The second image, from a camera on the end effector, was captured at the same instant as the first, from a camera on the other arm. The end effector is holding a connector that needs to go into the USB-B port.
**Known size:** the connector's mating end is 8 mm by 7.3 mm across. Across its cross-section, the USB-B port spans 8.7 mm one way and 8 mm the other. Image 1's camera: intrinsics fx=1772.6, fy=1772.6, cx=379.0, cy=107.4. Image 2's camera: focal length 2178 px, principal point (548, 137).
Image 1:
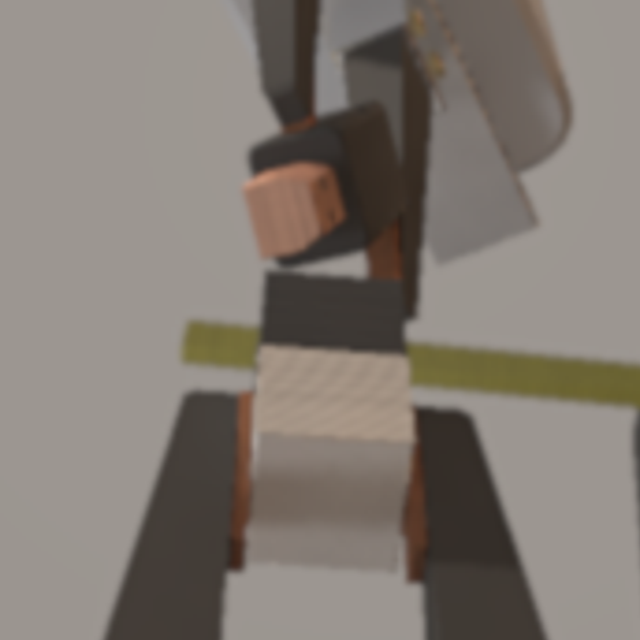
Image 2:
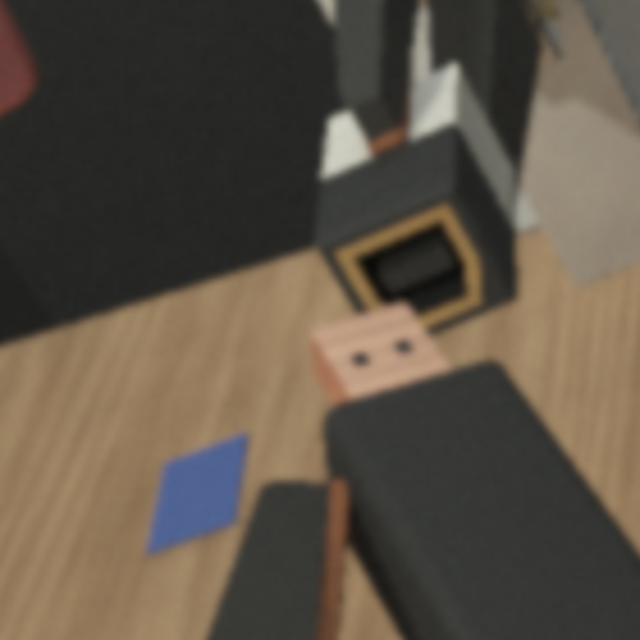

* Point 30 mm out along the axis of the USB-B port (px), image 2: (408, 471)
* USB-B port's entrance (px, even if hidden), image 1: (326, 333)
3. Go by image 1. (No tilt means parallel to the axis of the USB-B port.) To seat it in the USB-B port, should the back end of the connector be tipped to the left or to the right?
left
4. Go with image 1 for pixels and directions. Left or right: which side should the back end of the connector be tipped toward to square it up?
Left
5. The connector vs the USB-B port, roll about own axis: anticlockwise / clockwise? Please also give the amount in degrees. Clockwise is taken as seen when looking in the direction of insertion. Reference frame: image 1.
Clockwise, 22°
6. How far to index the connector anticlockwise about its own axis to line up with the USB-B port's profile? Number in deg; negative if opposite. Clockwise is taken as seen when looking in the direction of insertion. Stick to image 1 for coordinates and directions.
22
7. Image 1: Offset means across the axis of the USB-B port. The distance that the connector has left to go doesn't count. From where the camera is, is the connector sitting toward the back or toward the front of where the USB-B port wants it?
front
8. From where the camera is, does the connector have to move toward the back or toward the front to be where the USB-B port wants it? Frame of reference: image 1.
back
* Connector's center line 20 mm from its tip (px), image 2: (455, 500)
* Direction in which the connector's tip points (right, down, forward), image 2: [-0.41, -0.46, 0.78]
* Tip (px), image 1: (283, 216)
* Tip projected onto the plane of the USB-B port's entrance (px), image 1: (280, 309)
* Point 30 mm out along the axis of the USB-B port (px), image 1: (325, 184)
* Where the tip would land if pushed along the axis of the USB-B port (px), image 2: (369, 242)
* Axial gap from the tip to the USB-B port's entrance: 1.79 cm
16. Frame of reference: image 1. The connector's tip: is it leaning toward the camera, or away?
toward
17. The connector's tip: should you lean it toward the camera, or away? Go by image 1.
away
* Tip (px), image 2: (359, 351)
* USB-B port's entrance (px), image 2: (417, 274)
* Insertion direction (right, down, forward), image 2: [-0.03, -0.44, 0.90]
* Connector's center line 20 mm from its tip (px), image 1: (321, 188)
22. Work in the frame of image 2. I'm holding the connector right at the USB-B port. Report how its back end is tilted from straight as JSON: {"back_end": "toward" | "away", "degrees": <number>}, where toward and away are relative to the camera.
{"back_end": "away", "degrees": 2}
